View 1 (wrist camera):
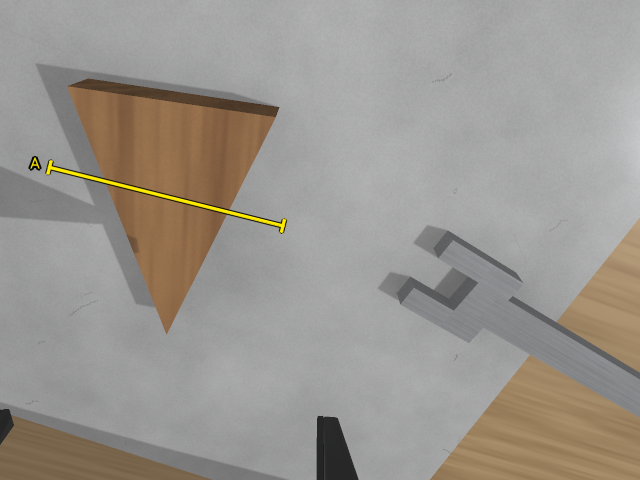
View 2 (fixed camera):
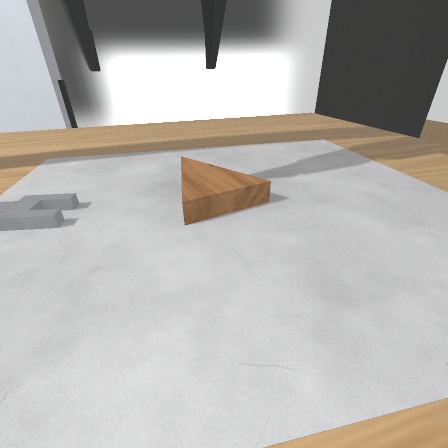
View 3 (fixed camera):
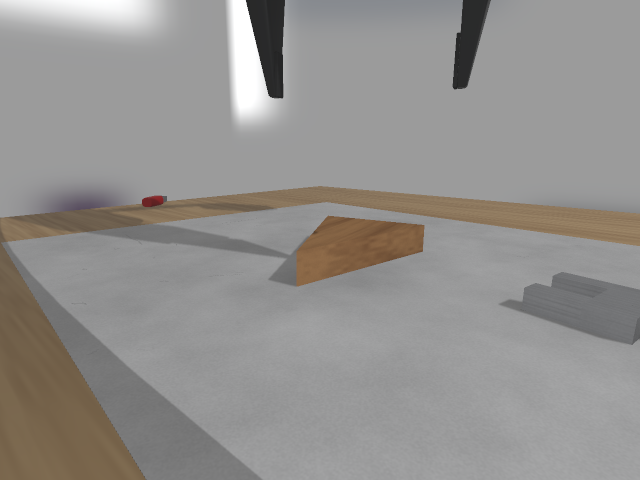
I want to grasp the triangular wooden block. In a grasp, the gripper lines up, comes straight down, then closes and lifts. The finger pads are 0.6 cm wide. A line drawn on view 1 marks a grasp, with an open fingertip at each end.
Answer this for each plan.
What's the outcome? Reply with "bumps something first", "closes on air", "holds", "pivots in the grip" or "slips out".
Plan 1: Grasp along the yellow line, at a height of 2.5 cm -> closes on air
